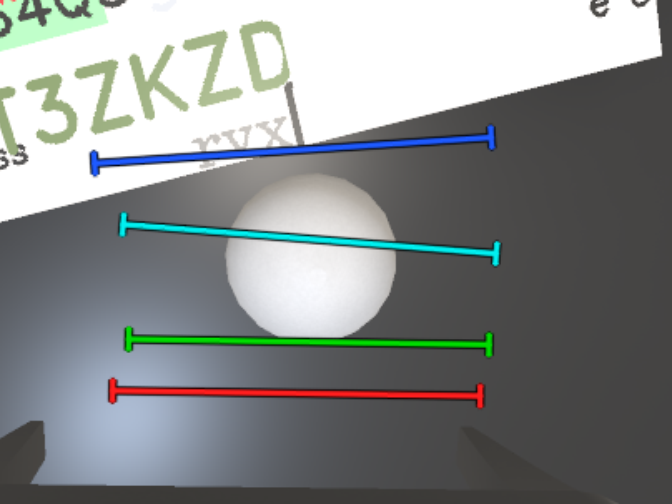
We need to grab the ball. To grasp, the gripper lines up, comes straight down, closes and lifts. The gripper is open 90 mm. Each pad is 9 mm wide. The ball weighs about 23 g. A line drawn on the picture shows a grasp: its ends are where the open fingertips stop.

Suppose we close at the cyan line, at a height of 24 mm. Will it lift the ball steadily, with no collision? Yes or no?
Yes
